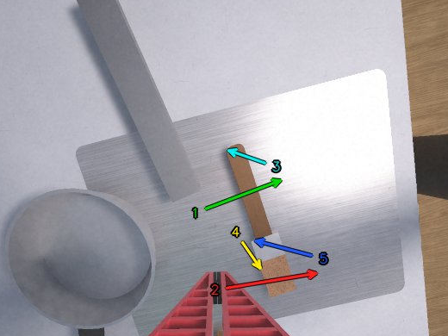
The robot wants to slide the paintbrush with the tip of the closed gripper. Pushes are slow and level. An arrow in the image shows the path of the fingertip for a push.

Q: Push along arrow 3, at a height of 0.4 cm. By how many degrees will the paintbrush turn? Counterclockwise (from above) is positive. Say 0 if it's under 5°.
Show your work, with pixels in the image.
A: The push goes from [265, 163] to [228, 150].
In the image, it goes mostly left.
The center of mass is at [262, 231].
The push's line passes above the center of mass.
Pushing left, above the center of mass, turns it counterclockwise.
Answer: 10
